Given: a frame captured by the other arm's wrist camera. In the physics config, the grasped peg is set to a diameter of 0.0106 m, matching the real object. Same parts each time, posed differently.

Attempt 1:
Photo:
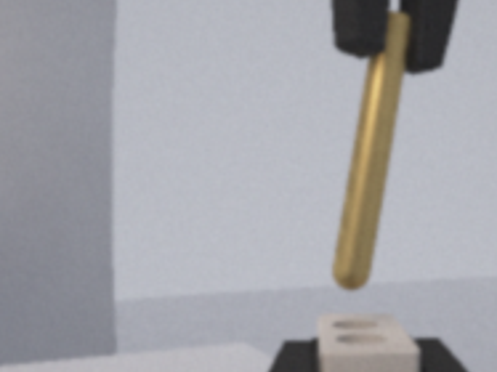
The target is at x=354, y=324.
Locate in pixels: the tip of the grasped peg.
x=347, y=290

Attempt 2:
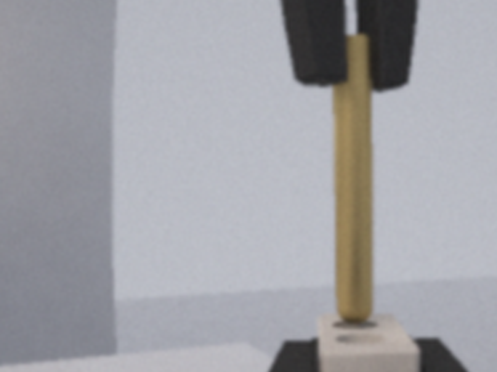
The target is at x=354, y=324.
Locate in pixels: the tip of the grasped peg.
x=354, y=324

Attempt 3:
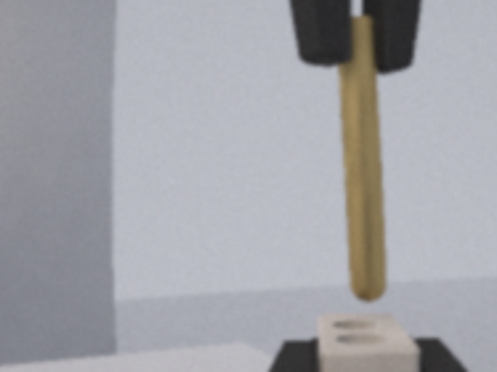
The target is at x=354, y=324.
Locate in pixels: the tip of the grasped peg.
x=369, y=301

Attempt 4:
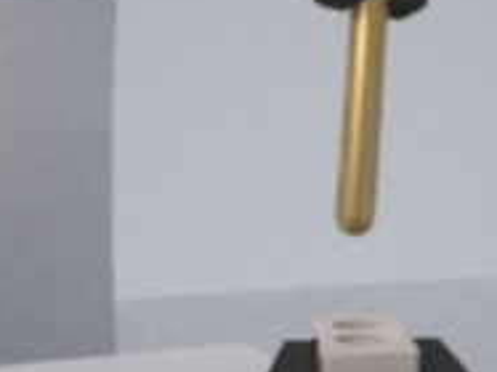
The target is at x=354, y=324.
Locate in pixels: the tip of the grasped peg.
x=353, y=236

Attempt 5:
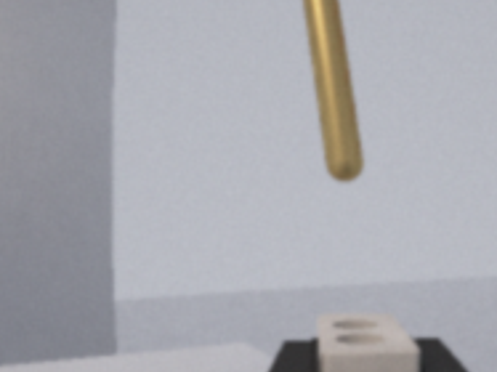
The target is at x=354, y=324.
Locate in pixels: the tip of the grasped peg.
x=347, y=181

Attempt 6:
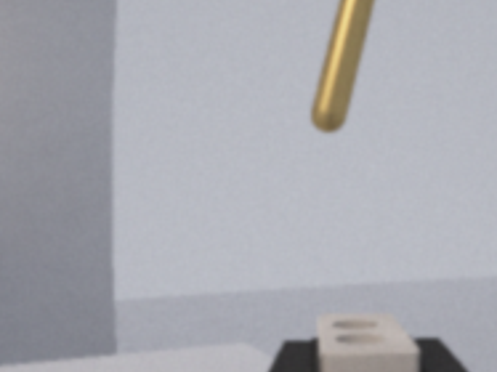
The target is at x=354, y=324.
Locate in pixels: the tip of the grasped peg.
x=324, y=131

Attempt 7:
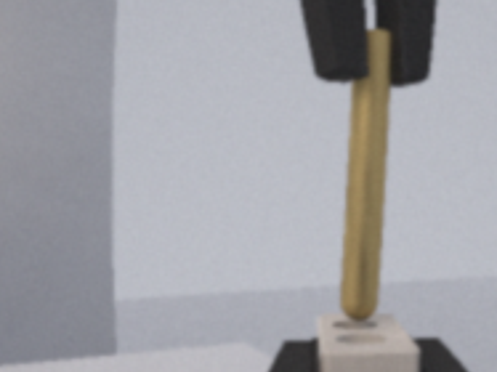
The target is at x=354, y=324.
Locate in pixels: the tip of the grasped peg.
x=357, y=320

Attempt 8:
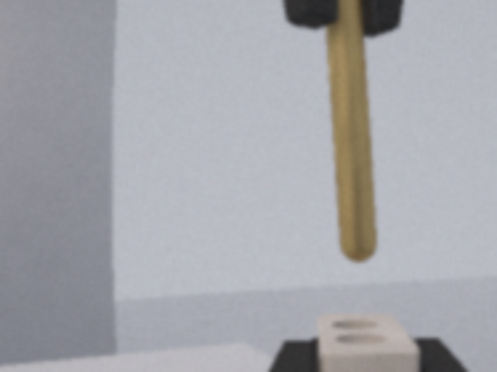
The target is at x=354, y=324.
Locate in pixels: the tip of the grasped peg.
x=359, y=262
